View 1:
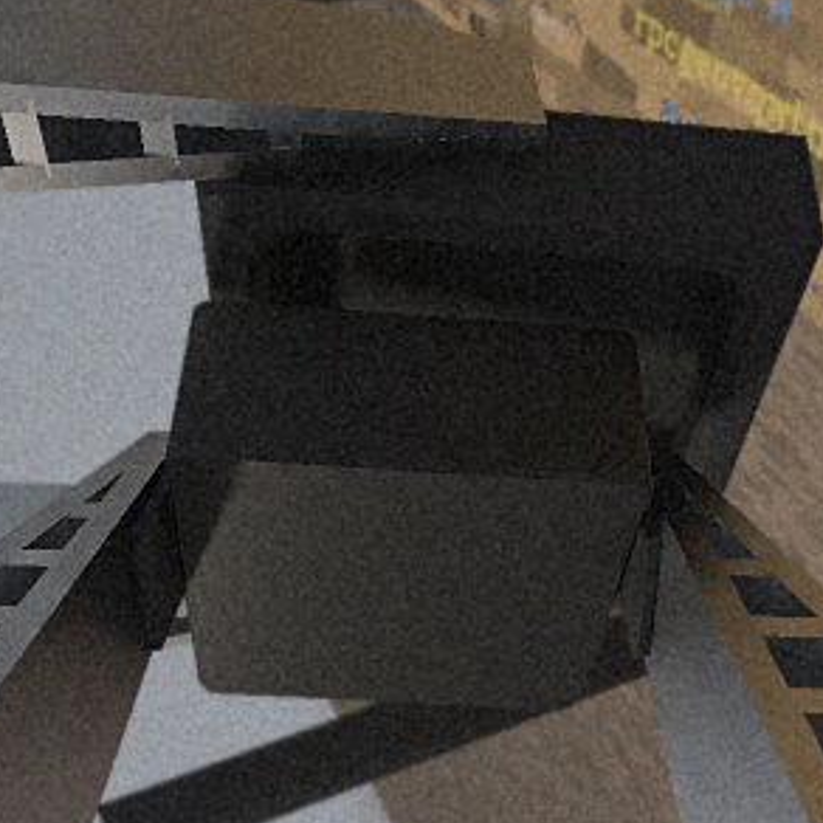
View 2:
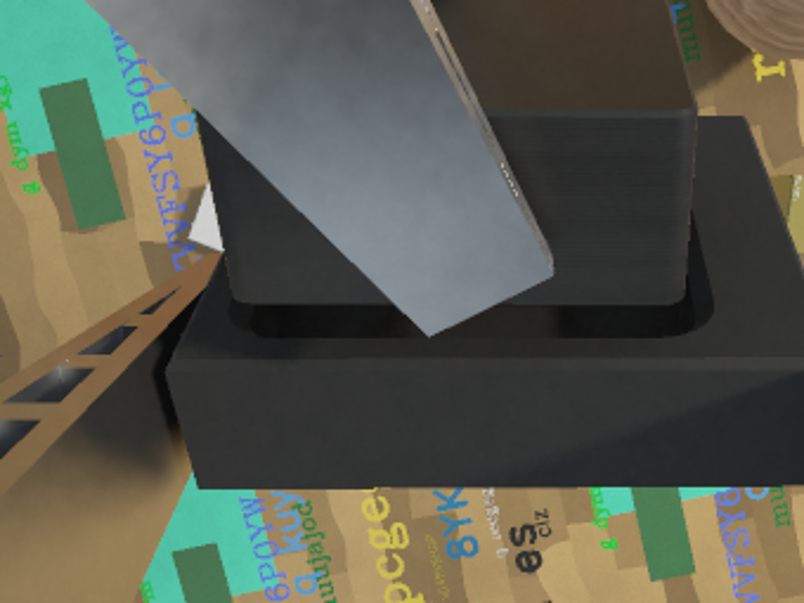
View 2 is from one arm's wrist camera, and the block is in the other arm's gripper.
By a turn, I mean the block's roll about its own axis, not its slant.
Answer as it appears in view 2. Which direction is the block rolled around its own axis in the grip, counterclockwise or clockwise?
clockwise
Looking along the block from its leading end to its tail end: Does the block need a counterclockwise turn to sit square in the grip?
no
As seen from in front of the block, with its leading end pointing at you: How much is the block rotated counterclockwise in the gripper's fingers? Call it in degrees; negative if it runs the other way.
4.3
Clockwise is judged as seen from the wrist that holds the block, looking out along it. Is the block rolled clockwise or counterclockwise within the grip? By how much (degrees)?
4.3° clockwise
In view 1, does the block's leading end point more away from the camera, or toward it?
away
